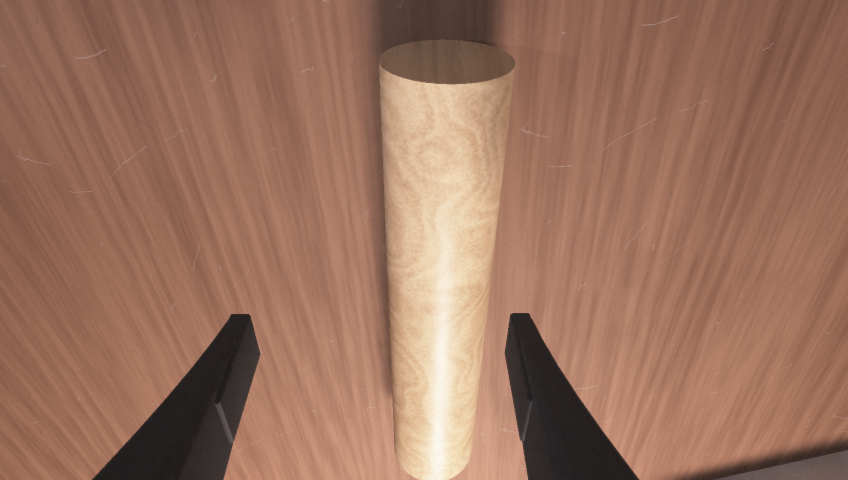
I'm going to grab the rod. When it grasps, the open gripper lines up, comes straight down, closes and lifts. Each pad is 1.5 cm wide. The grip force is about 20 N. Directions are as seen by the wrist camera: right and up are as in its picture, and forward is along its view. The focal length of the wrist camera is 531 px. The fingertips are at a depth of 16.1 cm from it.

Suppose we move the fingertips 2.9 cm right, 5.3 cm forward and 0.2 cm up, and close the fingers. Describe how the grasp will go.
It's held firmly, and lifts cleanly.

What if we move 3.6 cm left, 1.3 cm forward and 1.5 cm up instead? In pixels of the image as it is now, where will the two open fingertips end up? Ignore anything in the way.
[157, 281] and [391, 280]

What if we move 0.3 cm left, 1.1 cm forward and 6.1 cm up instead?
[257, 138] and [492, 139]

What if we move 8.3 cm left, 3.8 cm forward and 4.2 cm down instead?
[64, 428] and [269, 426]

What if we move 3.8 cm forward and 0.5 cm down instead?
[288, 329] and [491, 328]

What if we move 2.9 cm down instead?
[256, 430] and [507, 428]

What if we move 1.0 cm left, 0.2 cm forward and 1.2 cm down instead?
[226, 372] and [474, 371]

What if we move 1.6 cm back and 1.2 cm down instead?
[237, 388] and [515, 387]

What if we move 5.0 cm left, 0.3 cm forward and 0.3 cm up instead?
[96, 323] and [344, 323]
